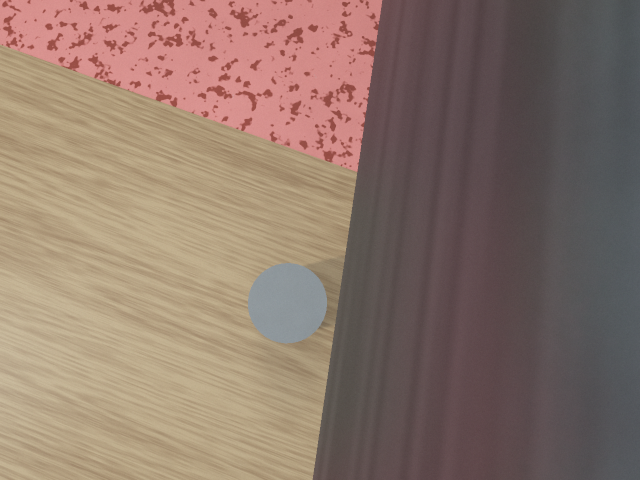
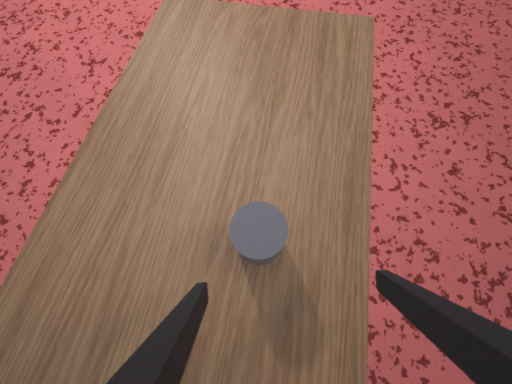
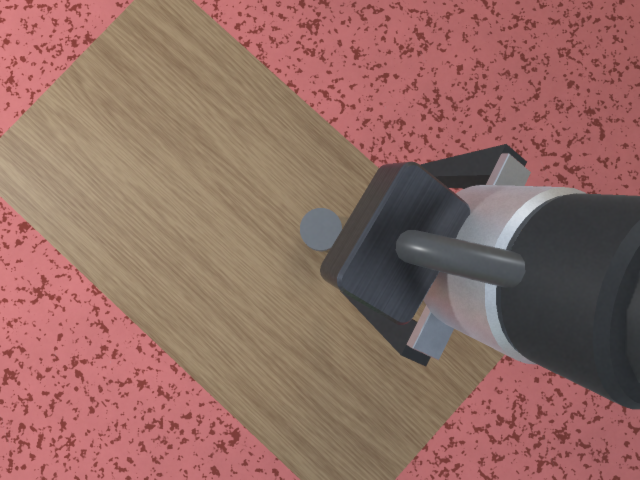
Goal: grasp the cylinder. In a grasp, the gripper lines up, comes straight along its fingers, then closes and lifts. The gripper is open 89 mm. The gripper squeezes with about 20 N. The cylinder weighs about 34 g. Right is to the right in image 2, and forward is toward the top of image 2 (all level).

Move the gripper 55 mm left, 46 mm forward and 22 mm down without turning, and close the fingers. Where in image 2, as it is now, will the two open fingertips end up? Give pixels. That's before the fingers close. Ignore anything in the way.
(140, 218) and (268, 210)

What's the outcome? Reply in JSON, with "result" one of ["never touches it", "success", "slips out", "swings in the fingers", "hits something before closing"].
{"result": "hits something before closing"}
